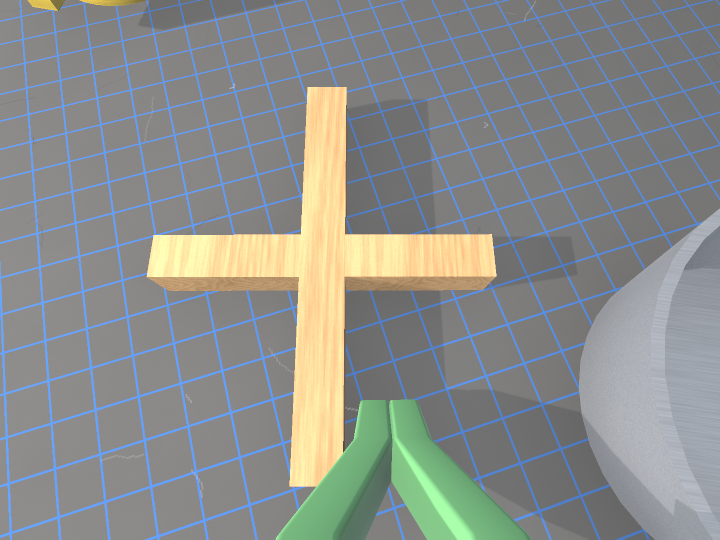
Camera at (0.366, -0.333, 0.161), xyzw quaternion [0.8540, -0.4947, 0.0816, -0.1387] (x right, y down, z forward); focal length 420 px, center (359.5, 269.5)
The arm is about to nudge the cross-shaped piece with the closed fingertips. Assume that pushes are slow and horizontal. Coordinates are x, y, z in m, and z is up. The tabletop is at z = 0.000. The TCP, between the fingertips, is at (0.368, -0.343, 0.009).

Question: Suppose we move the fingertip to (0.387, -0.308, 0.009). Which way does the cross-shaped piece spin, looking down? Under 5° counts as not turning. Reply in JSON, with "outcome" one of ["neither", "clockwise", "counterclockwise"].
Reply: {"outcome": "clockwise"}

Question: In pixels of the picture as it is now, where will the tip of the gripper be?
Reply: (328, 324)

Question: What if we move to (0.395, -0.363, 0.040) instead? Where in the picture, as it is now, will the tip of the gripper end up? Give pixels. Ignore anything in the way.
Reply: (501, 374)

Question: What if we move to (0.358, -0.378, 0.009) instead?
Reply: (467, 507)

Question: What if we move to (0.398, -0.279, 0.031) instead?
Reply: (267, 239)

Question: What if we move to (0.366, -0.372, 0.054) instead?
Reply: (507, 502)
